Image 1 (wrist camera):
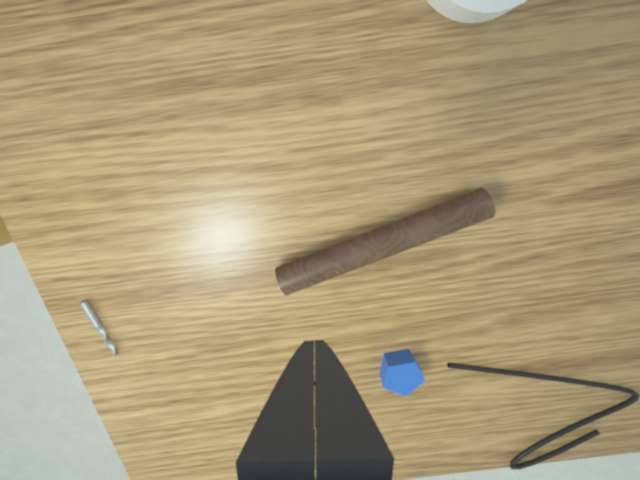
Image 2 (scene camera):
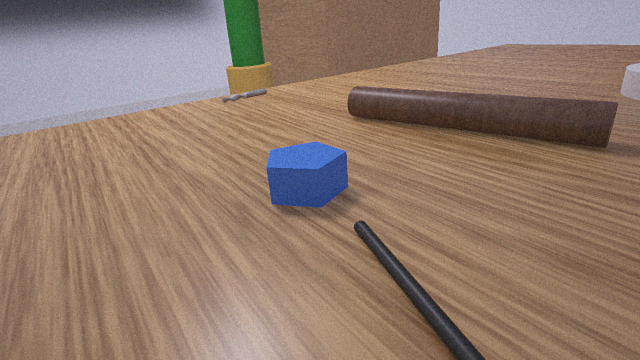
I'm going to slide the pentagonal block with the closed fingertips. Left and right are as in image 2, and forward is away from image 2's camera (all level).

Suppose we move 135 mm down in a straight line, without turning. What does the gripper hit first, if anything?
Nothing
